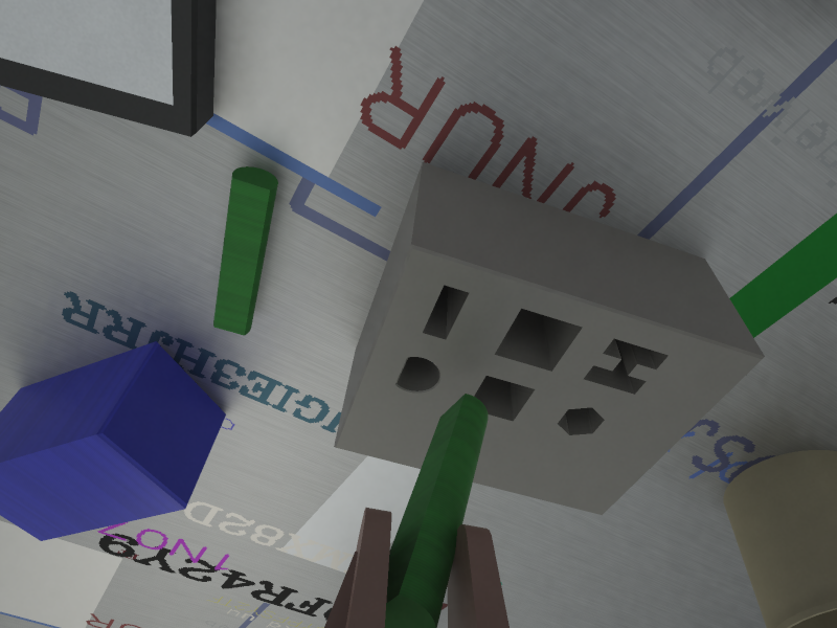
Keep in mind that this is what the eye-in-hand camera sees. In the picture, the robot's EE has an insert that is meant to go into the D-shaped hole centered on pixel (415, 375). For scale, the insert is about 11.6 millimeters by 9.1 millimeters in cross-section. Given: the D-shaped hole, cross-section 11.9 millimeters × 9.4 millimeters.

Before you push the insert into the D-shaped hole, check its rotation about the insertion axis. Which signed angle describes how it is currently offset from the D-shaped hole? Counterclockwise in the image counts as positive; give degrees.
-16°
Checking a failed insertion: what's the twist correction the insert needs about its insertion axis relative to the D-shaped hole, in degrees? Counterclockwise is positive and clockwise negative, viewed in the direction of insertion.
16°
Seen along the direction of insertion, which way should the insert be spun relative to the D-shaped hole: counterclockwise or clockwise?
It should be spun counterclockwise.
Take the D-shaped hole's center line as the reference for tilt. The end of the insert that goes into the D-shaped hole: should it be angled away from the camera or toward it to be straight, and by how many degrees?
Toward the camera, 13°
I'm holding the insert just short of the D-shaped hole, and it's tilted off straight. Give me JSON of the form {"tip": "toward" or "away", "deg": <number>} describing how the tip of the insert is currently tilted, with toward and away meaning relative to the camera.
{"tip": "away", "deg": 13}
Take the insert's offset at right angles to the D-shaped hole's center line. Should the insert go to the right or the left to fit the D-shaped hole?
It should go to the left.
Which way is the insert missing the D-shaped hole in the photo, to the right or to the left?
It's missing it to the right.
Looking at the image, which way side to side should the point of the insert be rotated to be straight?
Left
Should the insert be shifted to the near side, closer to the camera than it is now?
Yes
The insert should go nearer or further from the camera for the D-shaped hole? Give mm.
Nearer, 1.8 mm.
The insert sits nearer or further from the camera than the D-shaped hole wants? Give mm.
Further, 1.8 mm.
